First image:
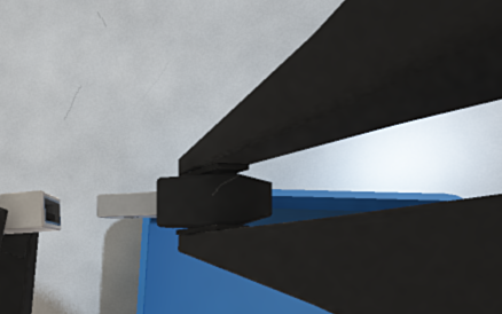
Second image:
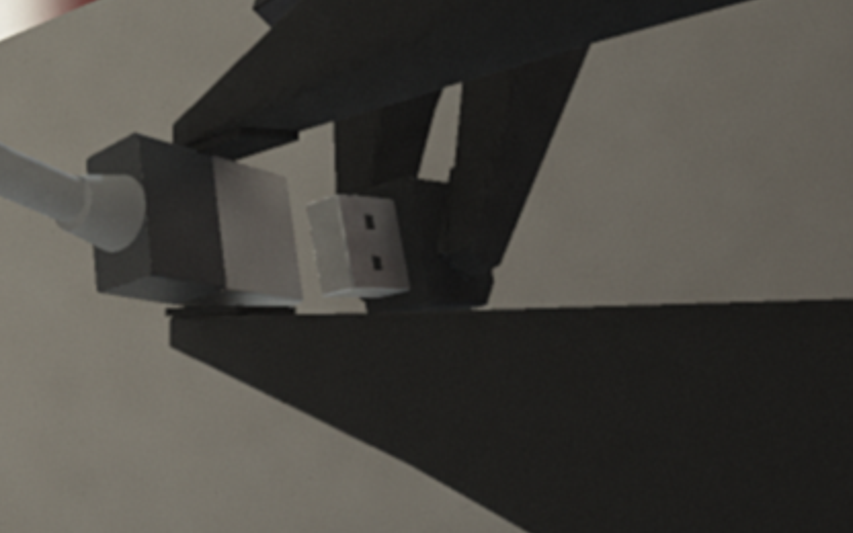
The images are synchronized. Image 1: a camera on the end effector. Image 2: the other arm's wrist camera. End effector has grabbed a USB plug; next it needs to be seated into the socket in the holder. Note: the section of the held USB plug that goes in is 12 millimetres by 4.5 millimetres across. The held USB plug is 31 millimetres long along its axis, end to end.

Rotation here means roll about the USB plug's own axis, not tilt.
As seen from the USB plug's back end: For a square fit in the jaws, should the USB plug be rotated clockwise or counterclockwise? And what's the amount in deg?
3° clockwise

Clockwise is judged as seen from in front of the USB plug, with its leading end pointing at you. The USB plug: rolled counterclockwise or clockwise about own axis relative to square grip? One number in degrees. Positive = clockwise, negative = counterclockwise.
+3
